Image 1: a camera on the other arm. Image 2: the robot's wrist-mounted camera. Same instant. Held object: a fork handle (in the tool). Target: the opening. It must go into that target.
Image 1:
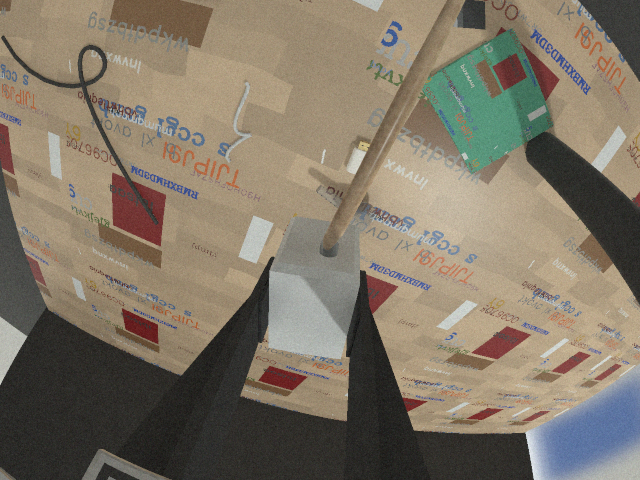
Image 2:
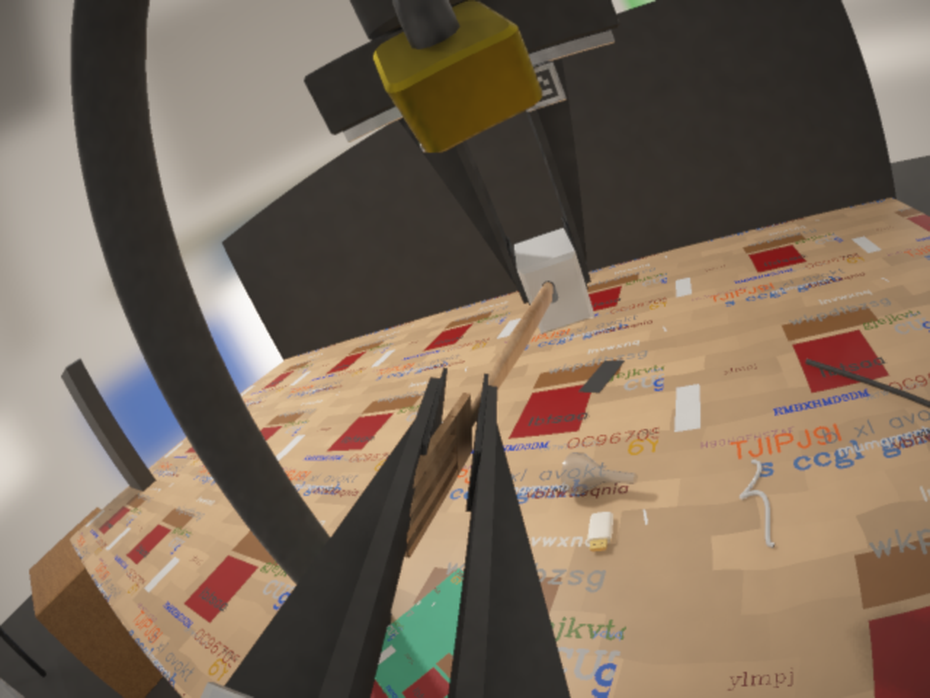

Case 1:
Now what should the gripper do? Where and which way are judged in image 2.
Tilt the fork handle's rear end 16° right and 8° away from the camera, pivoting on its leading end. Twist it 20° counterclockwise, as seen from its rear end. Shift the fork handle 2.5 mm away from the camera. Then guide it straight in.
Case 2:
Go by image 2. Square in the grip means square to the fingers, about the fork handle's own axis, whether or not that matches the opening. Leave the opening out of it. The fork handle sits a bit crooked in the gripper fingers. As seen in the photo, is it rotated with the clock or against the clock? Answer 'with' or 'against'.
against
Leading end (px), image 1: [328, 244]
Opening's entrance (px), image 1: [329, 247]
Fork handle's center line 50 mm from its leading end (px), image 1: [403, 103]
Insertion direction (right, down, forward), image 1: [-0.11, 0.86, 0.51]
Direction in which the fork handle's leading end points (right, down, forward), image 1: [-0.35, 0.70, 0.63]
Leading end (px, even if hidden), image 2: [549, 289]
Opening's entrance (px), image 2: [550, 292]
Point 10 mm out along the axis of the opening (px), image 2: [552, 301]
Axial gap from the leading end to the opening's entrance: 2.8 mm
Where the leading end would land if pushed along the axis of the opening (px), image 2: [548, 287]
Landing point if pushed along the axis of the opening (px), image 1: [327, 251]
